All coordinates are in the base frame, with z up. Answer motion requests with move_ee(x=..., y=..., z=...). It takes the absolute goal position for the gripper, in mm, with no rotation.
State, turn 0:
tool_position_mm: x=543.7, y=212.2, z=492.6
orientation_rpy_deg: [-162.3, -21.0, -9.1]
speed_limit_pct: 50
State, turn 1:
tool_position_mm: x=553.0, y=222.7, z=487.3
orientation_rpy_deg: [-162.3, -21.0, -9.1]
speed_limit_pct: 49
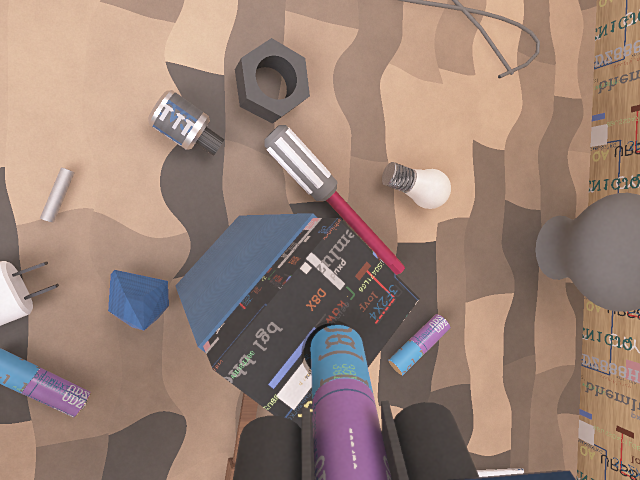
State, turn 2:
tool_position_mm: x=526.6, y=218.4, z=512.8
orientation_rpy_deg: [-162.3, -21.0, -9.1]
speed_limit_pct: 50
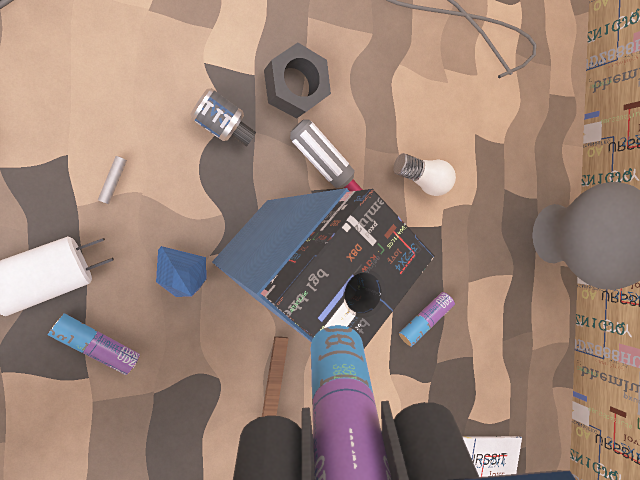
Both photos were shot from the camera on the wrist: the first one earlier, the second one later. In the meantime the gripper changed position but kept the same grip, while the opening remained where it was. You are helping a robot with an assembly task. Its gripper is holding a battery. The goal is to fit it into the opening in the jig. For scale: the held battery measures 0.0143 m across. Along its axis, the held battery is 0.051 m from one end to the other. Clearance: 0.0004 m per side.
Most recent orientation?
[-162.3, -21.0, -9.1]
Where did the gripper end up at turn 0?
x=543.7, y=212.2, z=492.6
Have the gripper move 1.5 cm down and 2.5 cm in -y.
move_ee(x=526.6, y=193.4, z=497.8)
